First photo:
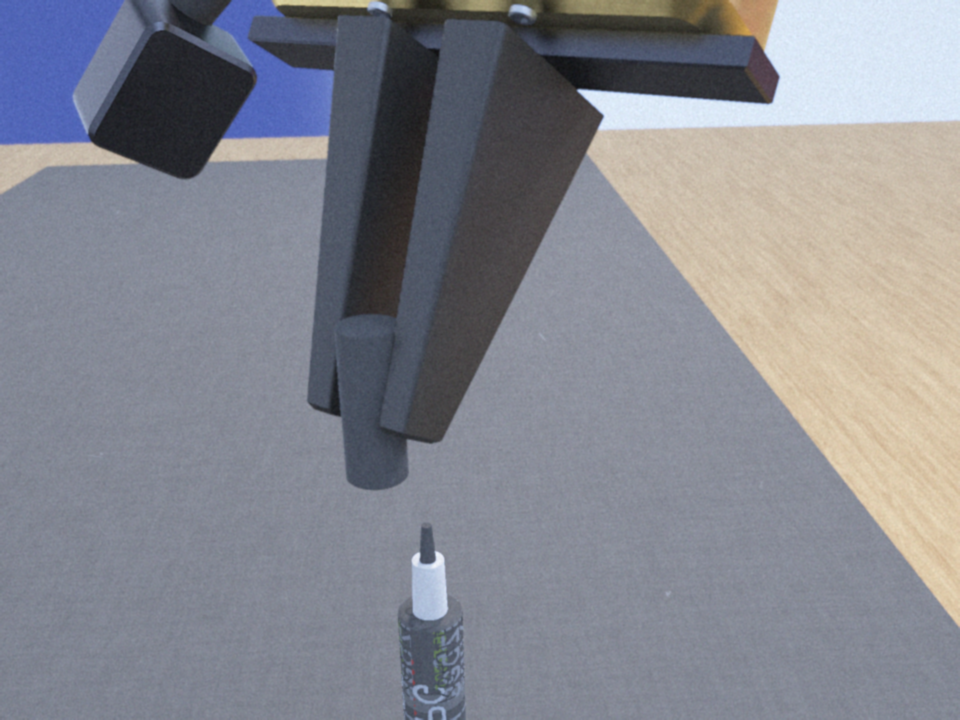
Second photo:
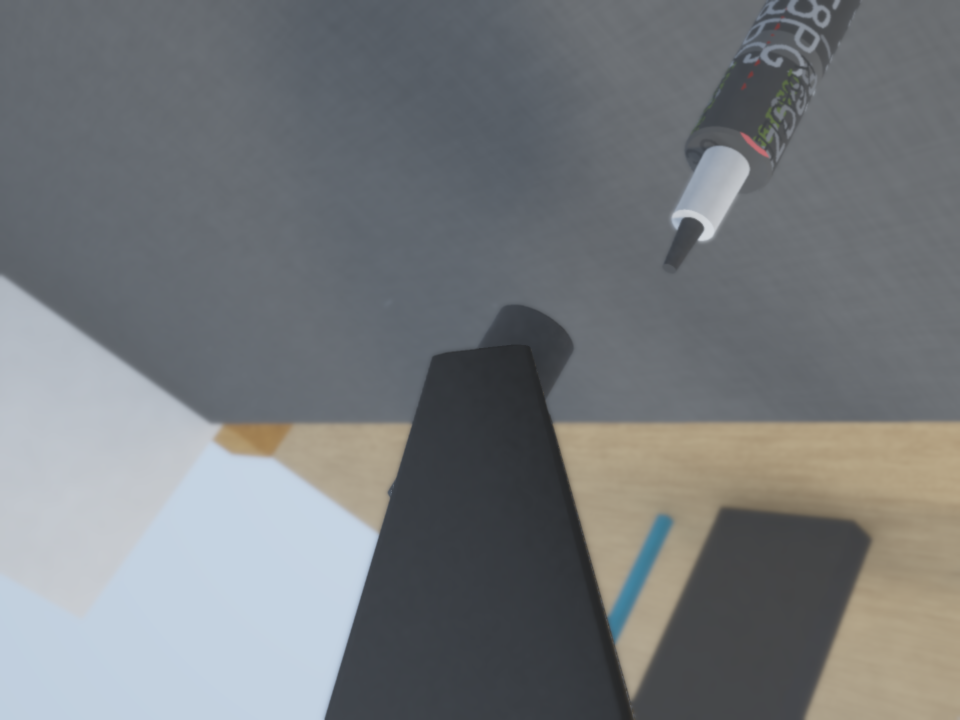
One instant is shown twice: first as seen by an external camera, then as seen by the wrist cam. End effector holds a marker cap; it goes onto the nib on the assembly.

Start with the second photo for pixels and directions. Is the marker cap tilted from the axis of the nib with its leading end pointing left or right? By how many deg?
0°
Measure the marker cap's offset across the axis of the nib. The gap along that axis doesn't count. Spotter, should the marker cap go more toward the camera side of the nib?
Yes
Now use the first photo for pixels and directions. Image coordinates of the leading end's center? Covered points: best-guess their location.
(377, 475)
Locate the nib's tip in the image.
(426, 525)
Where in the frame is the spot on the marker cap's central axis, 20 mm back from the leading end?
(371, 385)
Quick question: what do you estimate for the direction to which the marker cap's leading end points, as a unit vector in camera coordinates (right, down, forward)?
[0.02, 0.92, 0.39]
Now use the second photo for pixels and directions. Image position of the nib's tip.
(669, 268)
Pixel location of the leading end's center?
(537, 329)
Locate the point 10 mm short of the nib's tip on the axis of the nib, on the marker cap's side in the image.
(641, 319)
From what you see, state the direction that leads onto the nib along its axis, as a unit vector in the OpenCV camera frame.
[0.49, -0.79, 0.37]
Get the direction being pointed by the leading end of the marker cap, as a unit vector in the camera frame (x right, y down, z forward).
[0.49, -0.79, 0.37]
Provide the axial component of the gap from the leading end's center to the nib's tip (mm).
18.1
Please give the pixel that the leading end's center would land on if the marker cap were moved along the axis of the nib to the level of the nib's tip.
(590, 239)
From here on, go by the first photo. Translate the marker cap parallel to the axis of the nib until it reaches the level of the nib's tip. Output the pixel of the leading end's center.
(382, 551)
